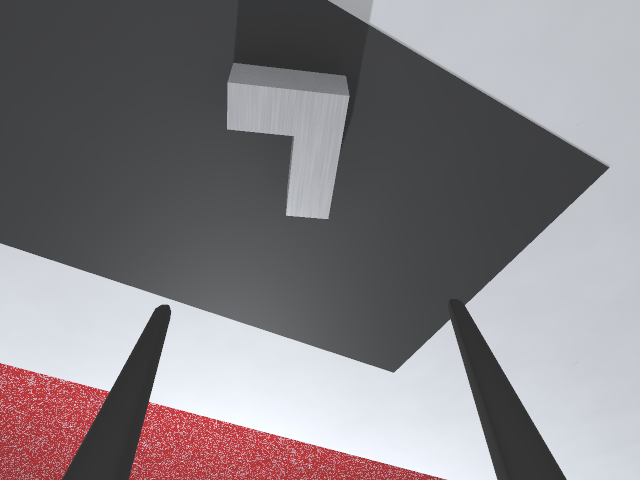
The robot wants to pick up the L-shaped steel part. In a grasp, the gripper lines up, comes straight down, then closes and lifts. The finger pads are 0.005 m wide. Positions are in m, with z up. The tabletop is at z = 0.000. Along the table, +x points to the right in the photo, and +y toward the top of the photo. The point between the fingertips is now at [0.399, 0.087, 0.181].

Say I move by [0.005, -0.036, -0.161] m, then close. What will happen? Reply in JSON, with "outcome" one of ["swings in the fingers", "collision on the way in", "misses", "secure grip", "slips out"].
{"outcome": "secure grip"}
